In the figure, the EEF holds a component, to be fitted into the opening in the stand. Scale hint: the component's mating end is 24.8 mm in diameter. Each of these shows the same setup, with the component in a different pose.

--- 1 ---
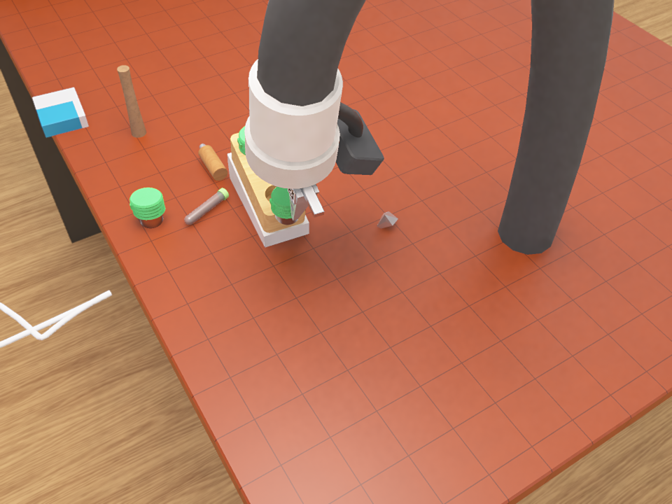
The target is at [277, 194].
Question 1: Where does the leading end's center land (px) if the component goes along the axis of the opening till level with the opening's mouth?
[287, 216]

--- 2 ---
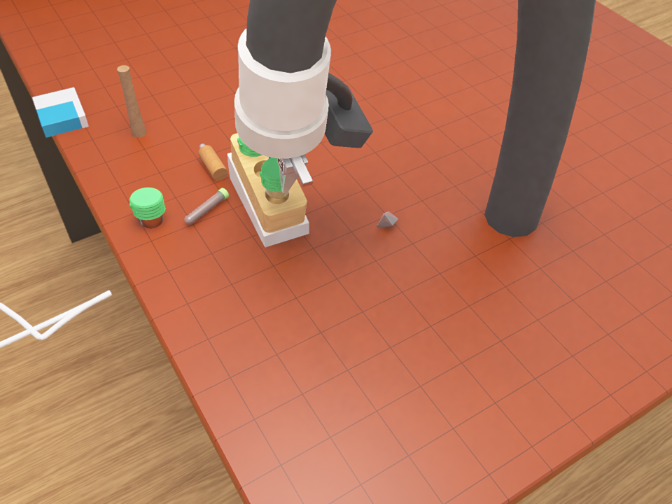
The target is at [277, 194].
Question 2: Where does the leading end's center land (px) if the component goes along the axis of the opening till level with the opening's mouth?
[277, 194]

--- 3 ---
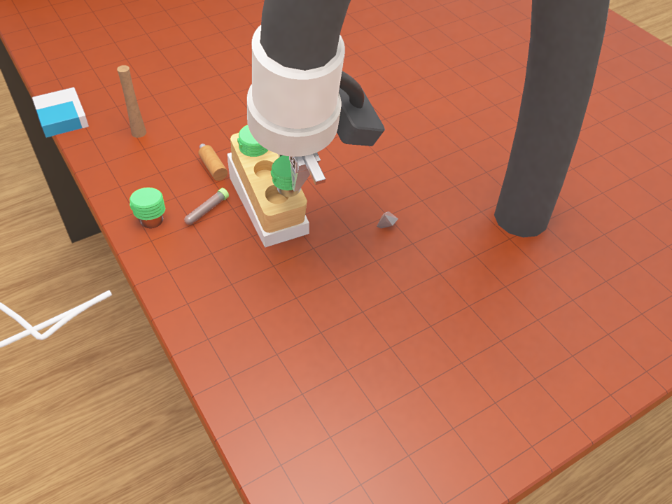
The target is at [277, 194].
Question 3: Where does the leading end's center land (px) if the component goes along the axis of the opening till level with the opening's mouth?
[288, 194]

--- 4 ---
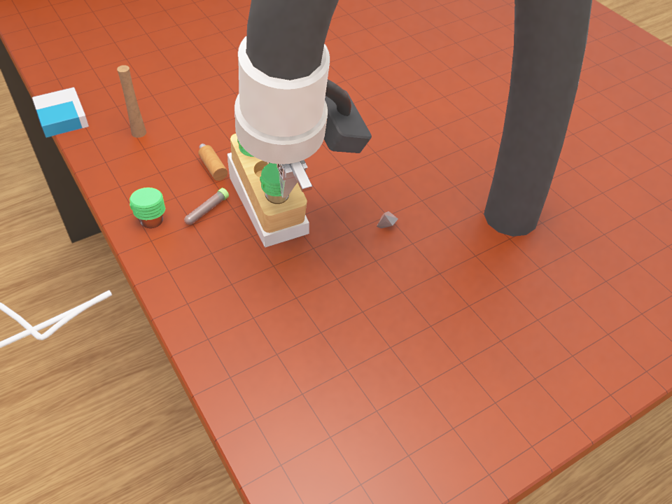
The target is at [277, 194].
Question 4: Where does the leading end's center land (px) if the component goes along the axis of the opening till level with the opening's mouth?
[277, 194]

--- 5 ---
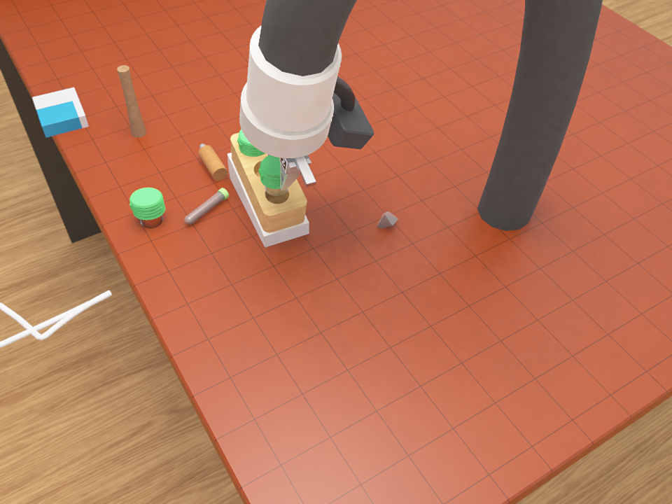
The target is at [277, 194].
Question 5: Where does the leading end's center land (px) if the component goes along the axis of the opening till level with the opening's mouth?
[276, 191]

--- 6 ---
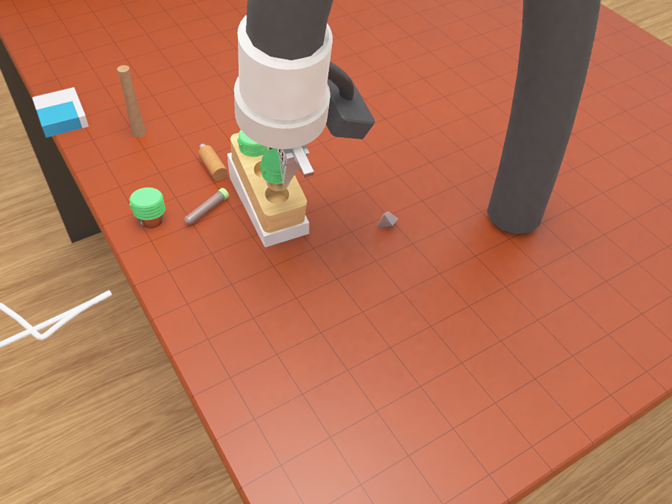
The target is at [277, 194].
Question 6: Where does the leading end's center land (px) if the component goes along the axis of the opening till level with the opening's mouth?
[277, 194]

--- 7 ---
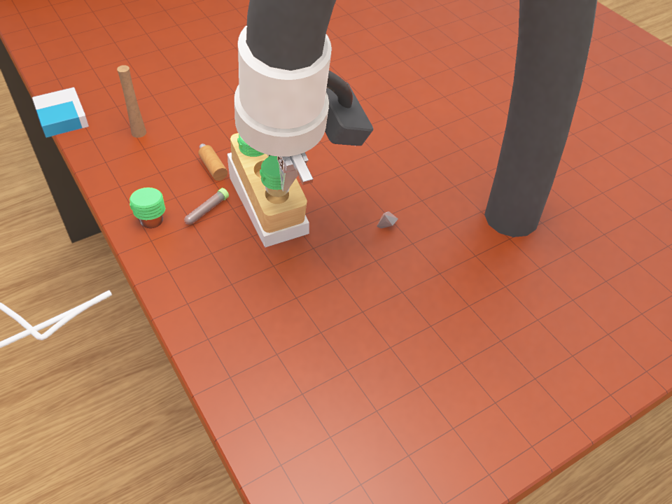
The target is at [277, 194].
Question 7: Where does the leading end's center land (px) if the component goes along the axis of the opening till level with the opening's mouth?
[276, 194]

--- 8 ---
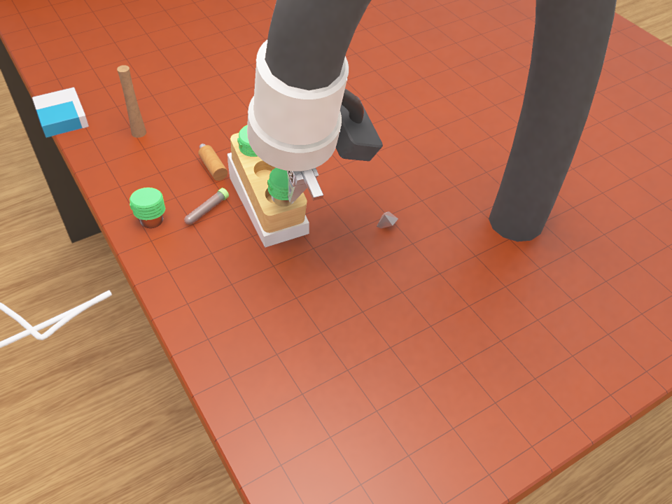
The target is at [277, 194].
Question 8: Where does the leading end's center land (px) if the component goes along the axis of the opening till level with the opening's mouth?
[283, 199]
